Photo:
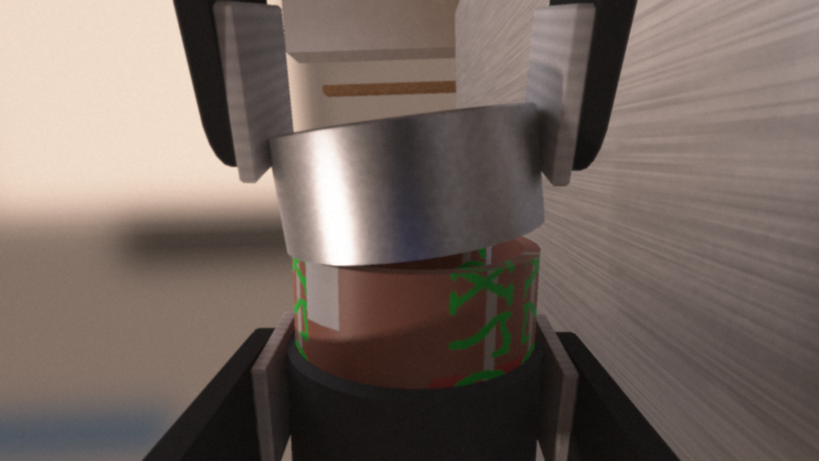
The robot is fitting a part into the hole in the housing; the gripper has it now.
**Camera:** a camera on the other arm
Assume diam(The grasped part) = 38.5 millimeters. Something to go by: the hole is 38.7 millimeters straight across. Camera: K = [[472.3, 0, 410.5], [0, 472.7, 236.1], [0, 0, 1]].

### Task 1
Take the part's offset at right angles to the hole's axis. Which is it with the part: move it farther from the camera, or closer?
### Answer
Move it farther from the camera, 13 mm.

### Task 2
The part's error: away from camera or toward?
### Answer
Toward the camera.

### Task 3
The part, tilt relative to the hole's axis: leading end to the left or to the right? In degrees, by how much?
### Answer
8° right

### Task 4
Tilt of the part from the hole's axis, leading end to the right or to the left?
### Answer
Right

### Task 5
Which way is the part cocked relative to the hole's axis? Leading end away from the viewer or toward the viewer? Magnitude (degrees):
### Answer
1° away

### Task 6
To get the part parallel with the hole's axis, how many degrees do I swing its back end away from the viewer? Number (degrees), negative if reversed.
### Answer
1

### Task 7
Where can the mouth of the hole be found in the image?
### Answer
[415, 242]

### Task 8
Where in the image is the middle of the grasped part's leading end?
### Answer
[414, 228]

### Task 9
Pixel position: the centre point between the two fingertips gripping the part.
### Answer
[405, 163]

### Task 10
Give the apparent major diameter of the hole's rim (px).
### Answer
215

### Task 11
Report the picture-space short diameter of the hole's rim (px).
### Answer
45

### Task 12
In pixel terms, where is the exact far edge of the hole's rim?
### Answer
[416, 224]

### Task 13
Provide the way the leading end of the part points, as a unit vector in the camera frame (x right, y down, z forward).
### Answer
[0.13, 0.97, 0.20]

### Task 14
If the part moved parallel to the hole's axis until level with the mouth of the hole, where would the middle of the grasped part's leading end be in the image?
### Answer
[414, 259]

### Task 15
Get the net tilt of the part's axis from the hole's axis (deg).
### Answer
8

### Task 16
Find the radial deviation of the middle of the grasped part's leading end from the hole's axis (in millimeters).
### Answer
13
